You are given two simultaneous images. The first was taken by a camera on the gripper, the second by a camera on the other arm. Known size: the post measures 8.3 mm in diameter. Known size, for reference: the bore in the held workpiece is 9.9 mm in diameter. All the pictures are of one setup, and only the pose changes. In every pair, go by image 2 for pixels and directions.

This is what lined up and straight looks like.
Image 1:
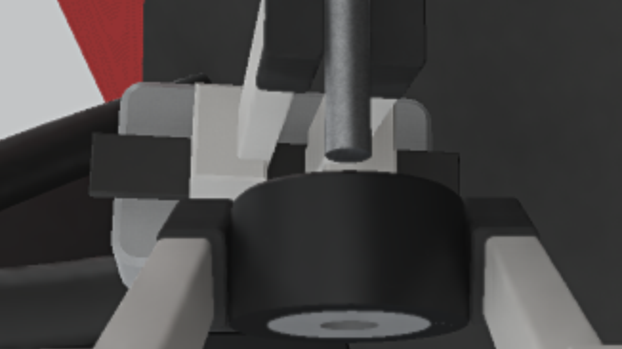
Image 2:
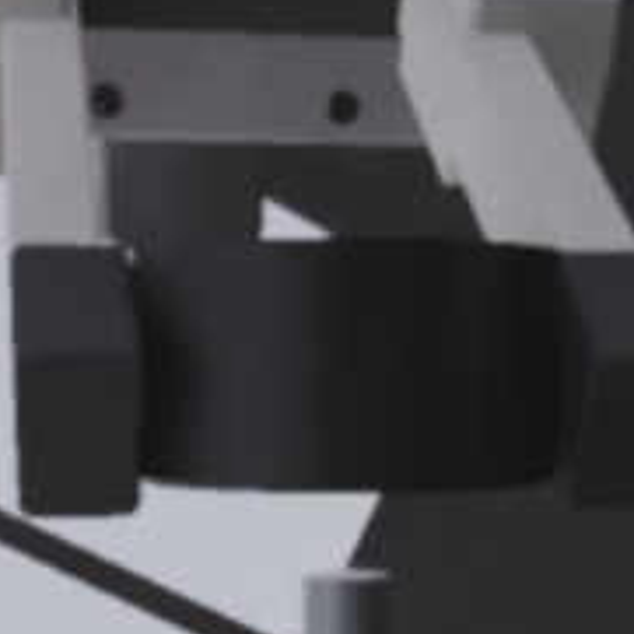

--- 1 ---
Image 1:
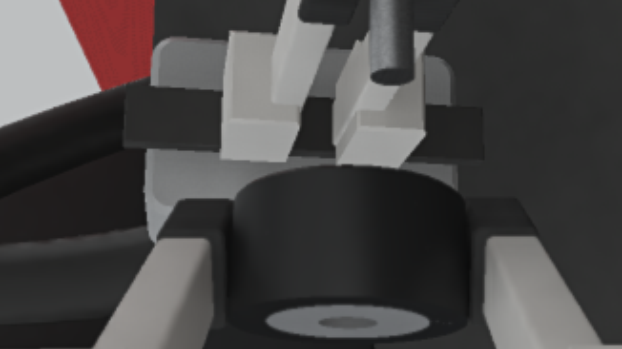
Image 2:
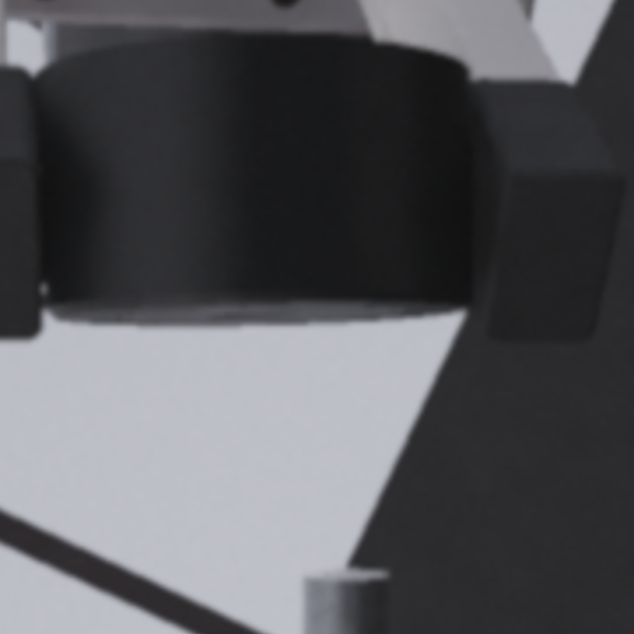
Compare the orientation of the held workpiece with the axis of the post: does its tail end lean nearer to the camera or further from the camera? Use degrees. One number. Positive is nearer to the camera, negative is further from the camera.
-2
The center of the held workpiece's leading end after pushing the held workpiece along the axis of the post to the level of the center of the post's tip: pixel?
(262, 574)
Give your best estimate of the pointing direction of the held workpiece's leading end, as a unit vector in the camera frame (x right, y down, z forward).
[0.02, 0.98, 0.17]
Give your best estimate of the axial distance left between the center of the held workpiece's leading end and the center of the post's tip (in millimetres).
24.4 mm
